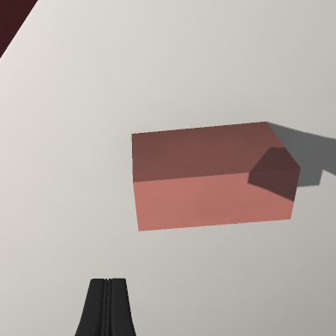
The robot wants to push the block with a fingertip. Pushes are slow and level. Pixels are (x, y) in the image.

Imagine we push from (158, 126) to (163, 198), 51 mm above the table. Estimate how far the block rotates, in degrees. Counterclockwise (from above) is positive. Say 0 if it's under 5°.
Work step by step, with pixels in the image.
In the image, it goes mostly down.
The center of mass is at (205, 173). Projected to the push's height, it's at (208, 183).
The push's line passes left of the center of mass.
Pushing down, left of the center of mass, turns it counterclockwise.
Answer: 33
